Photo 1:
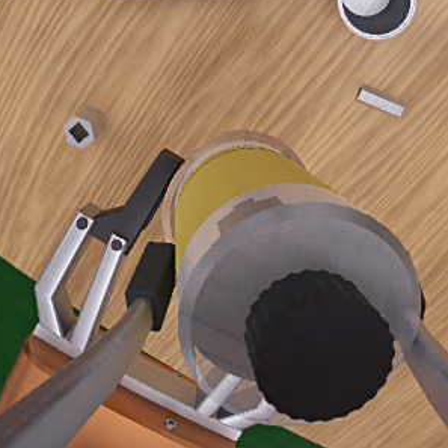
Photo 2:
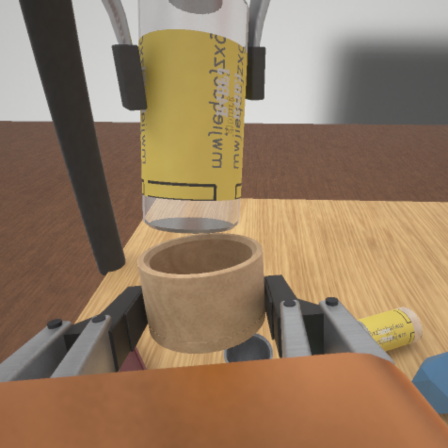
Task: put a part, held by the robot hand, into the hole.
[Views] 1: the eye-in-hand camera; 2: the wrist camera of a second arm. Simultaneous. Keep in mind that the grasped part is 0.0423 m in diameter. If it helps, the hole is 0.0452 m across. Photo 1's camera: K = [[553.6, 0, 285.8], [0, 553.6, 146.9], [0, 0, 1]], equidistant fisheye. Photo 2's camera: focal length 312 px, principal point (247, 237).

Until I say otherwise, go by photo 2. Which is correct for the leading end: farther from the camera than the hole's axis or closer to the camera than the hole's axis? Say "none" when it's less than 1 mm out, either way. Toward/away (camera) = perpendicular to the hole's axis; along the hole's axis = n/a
farther

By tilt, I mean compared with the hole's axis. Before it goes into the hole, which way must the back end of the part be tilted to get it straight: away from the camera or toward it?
The back end must be tilted 3° toward the camera.

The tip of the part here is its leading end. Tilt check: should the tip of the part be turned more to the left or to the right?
right

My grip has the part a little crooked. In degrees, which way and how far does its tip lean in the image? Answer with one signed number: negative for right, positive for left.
7°
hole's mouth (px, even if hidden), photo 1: (242, 220)
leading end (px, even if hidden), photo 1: (242, 207)
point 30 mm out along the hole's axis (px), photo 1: (240, 247)
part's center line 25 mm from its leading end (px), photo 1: (253, 228)
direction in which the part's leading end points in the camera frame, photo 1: [-0.20, -0.12, 0.97]
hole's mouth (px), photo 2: (201, 251)
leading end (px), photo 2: (192, 224)
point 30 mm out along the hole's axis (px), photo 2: (193, 182)
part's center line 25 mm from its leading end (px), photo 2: (193, 167)
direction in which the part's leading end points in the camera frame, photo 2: [-0.05, 0.97, 0.23]
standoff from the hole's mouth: 10.8 mm
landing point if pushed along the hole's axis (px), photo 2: (195, 246)
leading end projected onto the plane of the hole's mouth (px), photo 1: (242, 199)

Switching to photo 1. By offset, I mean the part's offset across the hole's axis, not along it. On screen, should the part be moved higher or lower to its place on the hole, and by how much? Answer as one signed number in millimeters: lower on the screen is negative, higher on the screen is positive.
-7.0 mm
